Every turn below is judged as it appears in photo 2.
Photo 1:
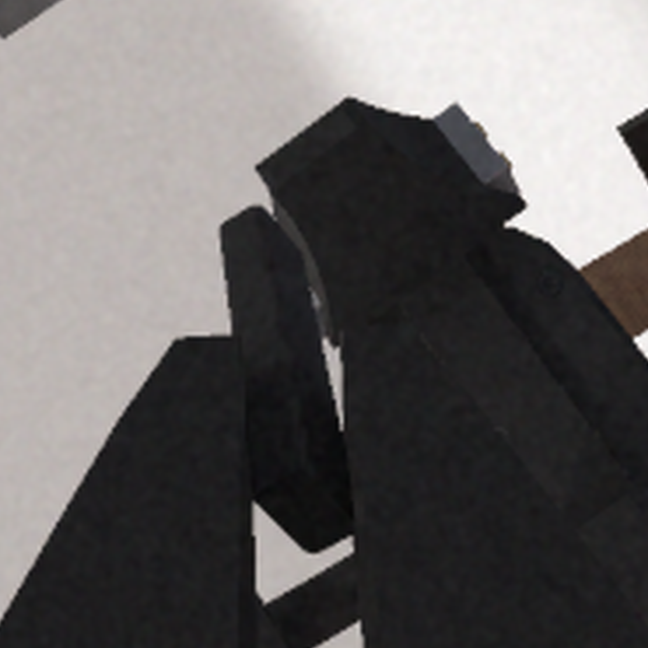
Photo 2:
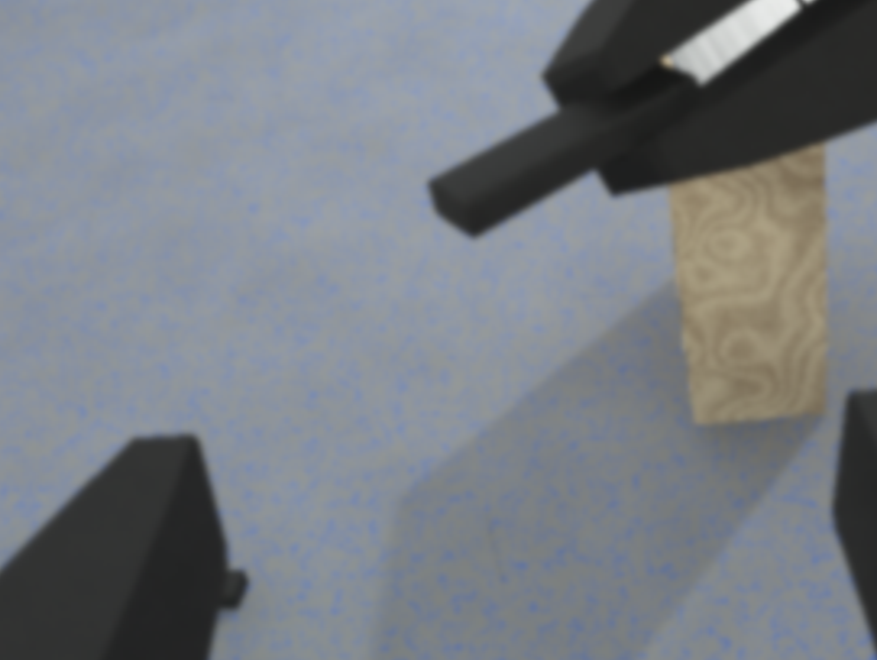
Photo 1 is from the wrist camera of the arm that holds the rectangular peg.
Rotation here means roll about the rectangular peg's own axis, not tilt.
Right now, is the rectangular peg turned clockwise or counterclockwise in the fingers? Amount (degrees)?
Clockwise, 29°
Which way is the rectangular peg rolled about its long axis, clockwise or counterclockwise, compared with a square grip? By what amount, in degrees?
Clockwise, 29°
